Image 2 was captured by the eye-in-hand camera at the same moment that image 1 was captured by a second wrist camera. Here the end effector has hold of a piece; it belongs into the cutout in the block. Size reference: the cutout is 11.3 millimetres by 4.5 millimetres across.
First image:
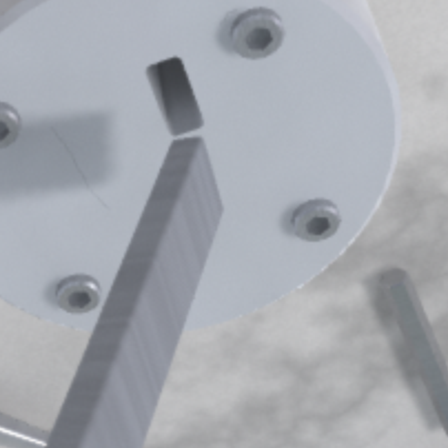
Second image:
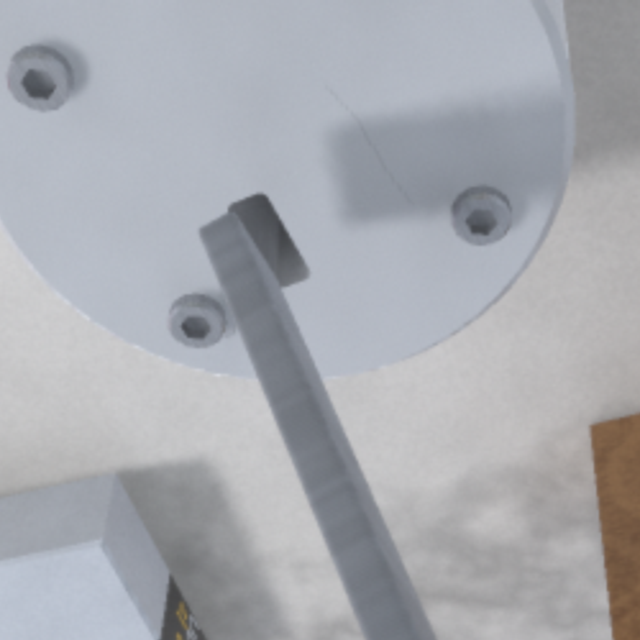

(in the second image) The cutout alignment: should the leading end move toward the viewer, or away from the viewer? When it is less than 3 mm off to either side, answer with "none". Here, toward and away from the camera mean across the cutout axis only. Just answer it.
Away
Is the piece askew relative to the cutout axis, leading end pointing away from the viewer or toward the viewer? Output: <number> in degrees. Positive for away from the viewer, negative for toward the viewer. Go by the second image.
-2
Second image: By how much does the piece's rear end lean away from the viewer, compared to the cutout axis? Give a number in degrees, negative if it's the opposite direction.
2
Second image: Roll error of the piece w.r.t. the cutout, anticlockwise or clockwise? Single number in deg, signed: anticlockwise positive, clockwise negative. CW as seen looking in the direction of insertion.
-1
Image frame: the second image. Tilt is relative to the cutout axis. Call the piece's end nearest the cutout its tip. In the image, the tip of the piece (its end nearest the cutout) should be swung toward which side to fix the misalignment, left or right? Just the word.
right
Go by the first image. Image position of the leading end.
(197, 177)
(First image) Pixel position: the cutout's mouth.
(175, 97)
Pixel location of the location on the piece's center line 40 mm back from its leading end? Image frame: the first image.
(119, 385)
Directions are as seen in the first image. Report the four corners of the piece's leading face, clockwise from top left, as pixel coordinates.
(169, 140), (202, 135), (225, 213), (192, 217)
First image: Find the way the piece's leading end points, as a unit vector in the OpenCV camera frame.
[0.33, -0.62, 0.72]
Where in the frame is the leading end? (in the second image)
(238, 257)
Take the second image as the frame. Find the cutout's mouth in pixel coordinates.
(269, 242)
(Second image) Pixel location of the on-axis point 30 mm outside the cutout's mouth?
(249, 429)
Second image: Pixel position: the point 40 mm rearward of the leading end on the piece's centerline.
(365, 553)
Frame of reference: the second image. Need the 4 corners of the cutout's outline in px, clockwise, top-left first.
(224, 206), (264, 190), (313, 276), (275, 291)
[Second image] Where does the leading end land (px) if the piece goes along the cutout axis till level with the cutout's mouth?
(246, 202)
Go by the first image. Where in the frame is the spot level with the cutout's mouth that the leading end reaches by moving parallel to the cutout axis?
(187, 128)
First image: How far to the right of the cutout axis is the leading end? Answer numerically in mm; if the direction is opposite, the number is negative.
1
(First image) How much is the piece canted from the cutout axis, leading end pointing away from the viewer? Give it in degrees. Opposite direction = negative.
10
